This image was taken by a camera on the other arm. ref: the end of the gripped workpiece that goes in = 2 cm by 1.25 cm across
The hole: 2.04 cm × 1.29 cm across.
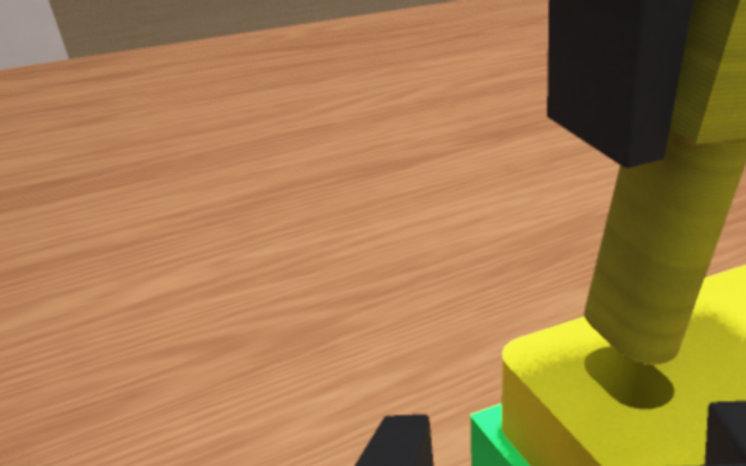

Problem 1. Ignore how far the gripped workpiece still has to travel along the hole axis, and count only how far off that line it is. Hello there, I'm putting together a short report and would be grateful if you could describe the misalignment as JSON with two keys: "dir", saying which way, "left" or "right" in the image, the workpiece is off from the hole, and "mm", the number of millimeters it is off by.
{"dir": "left", "mm": 1}

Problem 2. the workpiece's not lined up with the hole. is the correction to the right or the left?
to the right

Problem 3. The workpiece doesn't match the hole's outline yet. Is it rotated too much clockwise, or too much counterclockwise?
It's rotated too much counterclockwise.

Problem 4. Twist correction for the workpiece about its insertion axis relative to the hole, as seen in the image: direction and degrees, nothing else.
clockwise 2.1°

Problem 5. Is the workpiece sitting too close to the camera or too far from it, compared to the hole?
Too close

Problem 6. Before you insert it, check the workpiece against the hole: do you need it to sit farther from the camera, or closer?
Farther

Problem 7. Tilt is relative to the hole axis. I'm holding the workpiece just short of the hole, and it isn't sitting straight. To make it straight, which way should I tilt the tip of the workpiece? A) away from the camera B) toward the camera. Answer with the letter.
A

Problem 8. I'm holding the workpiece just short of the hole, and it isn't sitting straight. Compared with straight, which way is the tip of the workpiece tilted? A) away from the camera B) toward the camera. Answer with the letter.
B

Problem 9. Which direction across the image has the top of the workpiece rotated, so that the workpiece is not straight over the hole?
Right

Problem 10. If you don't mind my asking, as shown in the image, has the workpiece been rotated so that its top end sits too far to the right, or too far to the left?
Its top end sits 6.5° too far to the right.
